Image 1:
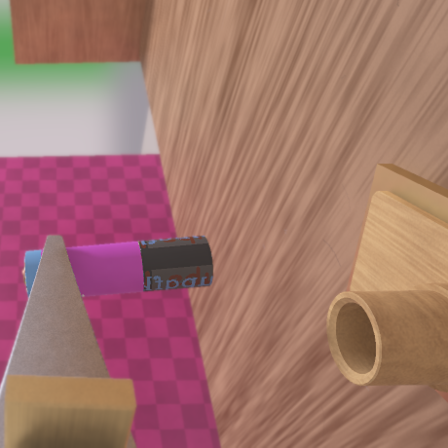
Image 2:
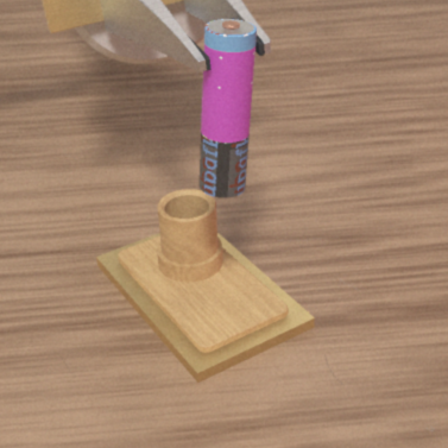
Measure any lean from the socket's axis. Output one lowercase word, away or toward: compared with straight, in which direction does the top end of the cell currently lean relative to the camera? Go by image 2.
away

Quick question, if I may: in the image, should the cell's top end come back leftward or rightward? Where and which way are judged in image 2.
It should come back 5° leftward.

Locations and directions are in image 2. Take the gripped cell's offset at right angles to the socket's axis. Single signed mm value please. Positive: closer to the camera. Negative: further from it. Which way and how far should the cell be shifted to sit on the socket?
-36.4

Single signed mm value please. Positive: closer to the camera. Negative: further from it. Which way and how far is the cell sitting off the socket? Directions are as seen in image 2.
36.4

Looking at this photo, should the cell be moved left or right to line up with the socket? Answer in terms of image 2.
It should be moved left.
